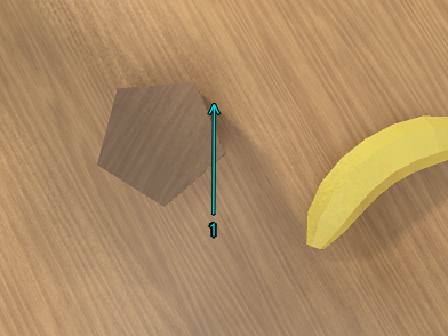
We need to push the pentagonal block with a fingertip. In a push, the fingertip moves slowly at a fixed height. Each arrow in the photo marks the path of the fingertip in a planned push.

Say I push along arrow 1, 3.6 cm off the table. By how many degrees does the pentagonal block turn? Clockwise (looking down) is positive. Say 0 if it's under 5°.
-41

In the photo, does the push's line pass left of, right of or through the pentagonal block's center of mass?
Right of it

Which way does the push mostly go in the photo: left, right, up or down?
up

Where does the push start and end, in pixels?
From [213, 214] to [214, 104]
